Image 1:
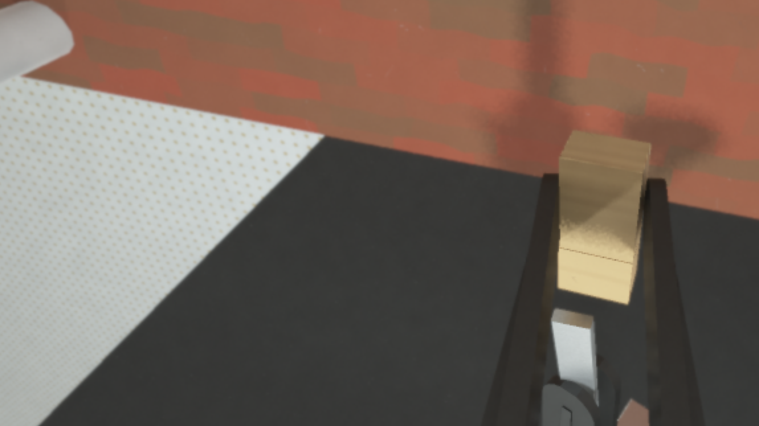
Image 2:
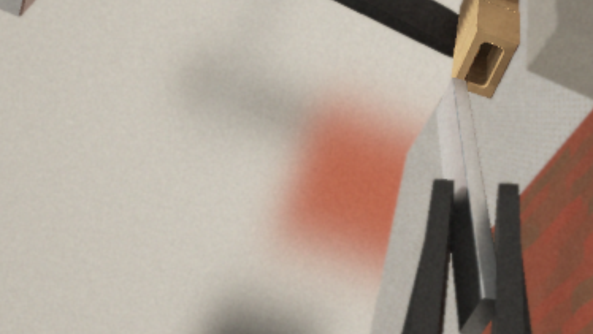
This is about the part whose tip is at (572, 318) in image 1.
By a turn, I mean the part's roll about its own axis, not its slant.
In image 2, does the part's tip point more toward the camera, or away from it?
away
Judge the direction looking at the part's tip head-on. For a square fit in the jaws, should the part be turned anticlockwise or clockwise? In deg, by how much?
clockwise, 20 degrees
